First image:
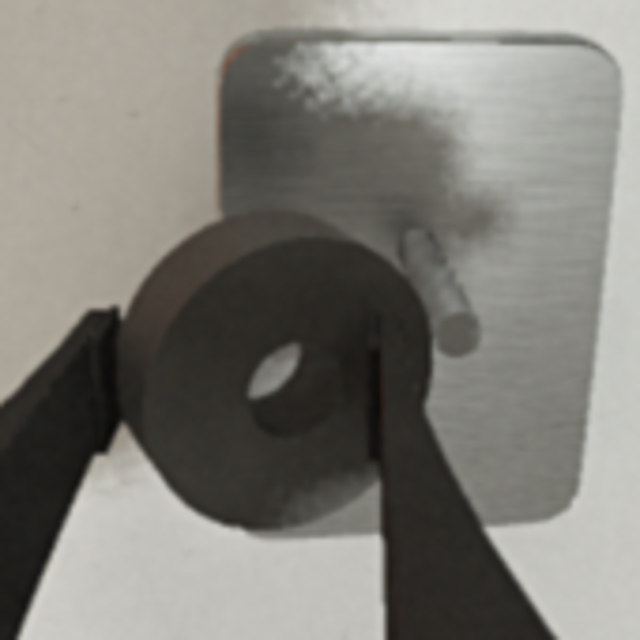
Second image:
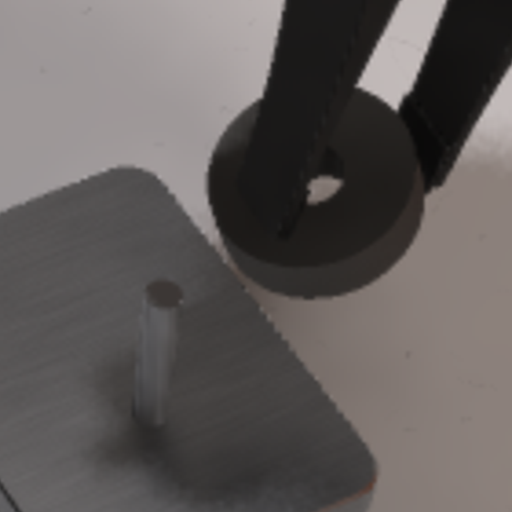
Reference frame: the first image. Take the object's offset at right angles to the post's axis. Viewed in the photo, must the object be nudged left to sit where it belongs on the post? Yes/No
No

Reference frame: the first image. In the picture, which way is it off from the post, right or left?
left

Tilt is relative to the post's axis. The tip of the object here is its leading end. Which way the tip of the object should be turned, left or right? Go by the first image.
It should be turned to the right.

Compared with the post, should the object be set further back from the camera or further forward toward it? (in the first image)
Further back

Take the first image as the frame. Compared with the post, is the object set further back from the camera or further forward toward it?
Further forward
